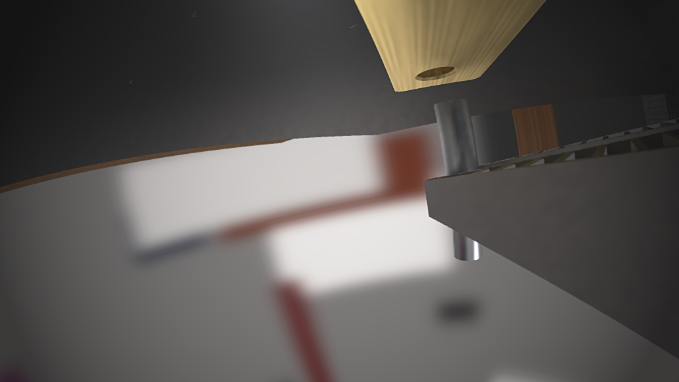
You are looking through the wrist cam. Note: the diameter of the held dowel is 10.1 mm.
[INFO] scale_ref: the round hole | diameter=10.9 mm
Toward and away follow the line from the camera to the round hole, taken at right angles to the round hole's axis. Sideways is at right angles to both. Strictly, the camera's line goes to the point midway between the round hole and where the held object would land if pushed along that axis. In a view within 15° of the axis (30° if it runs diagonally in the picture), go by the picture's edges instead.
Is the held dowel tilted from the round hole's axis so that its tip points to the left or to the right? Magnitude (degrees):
right, 0.7°

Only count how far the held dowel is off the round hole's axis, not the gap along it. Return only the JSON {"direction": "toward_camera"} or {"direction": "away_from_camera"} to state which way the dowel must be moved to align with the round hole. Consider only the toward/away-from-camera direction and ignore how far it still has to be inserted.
{"direction": "toward_camera"}

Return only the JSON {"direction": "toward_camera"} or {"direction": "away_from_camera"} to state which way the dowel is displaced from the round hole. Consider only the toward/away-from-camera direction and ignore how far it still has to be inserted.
{"direction": "away_from_camera"}
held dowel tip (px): (450, 102)
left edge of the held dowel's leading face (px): (433, 105)
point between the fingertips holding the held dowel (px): (447, 191)
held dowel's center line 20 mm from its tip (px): (462, 171)
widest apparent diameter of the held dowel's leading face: 34 px
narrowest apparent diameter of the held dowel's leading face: 4 px
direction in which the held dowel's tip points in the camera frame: [-0.19, -0.97, -0.14]
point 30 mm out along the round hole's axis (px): (458, 180)
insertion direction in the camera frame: [-0.20, -0.97, -0.11]
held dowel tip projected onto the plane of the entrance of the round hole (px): (443, 75)
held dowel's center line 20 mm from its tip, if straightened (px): (463, 172)
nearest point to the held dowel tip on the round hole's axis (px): (443, 102)
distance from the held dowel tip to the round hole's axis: 3.3 mm
